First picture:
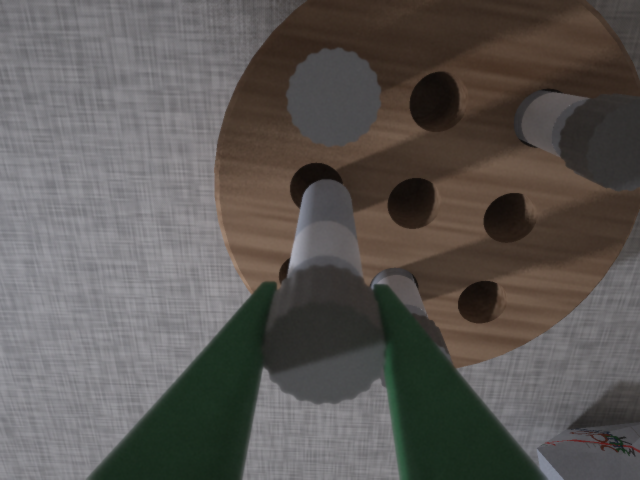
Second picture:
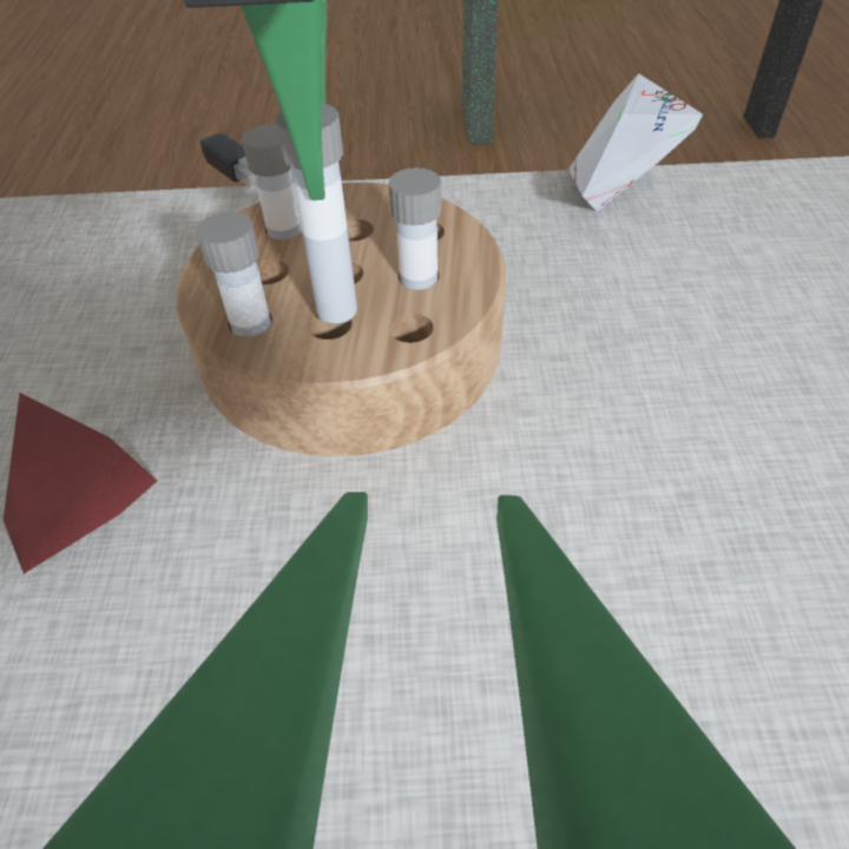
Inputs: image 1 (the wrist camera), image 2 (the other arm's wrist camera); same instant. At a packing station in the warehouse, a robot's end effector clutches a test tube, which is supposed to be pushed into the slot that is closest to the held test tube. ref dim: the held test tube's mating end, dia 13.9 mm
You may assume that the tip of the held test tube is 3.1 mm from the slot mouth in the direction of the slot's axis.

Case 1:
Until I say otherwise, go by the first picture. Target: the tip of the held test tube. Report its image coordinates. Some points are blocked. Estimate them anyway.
(326, 202)
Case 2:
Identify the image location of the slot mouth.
(316, 189)
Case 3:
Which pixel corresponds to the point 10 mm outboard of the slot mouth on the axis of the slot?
(315, 199)
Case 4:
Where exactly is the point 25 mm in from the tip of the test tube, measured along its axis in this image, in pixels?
(326, 235)
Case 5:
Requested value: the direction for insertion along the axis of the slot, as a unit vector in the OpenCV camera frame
[0.02, -0.38, 0.92]
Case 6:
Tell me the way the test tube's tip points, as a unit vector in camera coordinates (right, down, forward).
[0.02, -0.38, 0.92]
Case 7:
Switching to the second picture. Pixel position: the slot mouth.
(330, 324)
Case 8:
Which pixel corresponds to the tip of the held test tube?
(337, 311)
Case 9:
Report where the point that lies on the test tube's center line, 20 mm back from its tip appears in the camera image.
(330, 264)
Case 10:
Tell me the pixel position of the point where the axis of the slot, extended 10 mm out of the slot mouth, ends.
(326, 302)
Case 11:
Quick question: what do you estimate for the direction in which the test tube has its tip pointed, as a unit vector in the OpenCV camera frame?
[0.03, 0.65, 0.76]
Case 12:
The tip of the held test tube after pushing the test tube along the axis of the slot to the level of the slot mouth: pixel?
(338, 318)
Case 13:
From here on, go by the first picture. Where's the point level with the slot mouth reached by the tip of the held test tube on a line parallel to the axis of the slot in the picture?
(326, 199)
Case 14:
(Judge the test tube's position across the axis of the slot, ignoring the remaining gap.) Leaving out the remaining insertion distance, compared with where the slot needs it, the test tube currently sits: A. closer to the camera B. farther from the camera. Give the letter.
B
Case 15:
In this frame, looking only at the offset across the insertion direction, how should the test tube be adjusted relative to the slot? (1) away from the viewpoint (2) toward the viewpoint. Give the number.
2
